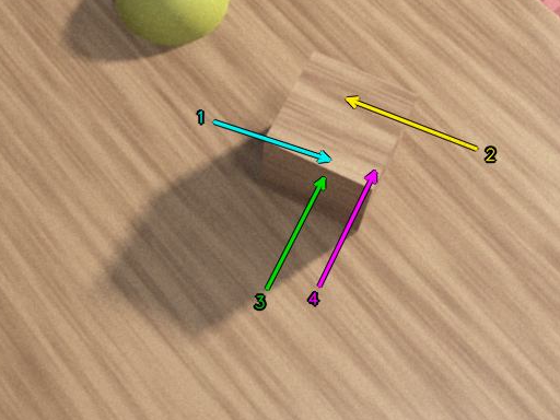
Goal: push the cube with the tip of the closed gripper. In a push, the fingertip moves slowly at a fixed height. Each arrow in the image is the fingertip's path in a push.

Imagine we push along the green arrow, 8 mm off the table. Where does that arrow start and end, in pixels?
From (267, 288) to (323, 178)

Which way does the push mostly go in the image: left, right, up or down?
up

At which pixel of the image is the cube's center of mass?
(336, 143)

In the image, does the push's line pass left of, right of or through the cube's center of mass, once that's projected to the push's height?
Through it

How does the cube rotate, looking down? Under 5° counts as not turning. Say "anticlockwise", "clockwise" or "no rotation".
no rotation
